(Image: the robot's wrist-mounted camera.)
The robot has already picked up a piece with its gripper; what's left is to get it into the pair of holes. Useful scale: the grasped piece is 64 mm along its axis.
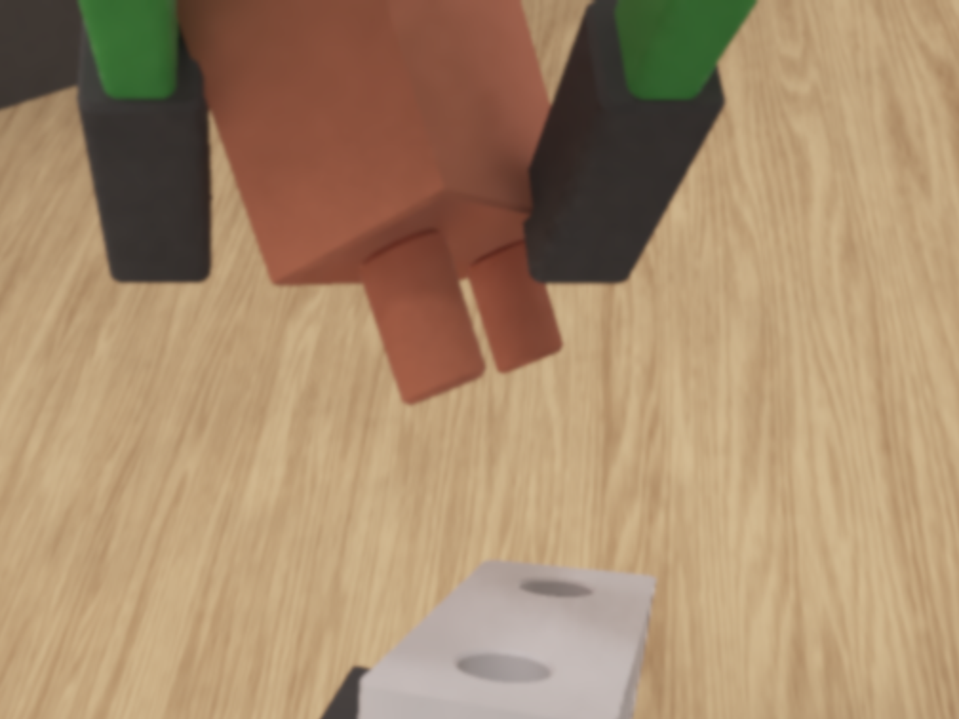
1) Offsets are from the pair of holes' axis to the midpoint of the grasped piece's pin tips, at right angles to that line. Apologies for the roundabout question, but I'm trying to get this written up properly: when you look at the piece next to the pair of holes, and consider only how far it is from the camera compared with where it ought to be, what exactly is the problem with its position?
It's too far from the camera
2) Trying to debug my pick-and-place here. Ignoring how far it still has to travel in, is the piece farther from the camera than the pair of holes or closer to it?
Farther
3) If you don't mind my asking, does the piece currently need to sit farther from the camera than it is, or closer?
closer
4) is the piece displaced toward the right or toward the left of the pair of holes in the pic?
toward the left
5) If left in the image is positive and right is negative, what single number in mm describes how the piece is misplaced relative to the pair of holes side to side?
+6.7 mm
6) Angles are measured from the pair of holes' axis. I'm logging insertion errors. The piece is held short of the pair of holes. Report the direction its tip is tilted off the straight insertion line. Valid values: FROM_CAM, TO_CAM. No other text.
TO_CAM
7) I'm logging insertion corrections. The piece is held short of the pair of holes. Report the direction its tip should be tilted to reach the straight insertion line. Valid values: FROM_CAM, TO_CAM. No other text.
FROM_CAM
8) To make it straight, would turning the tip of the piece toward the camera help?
No
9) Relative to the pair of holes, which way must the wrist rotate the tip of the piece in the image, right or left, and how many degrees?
Left, 23 degrees
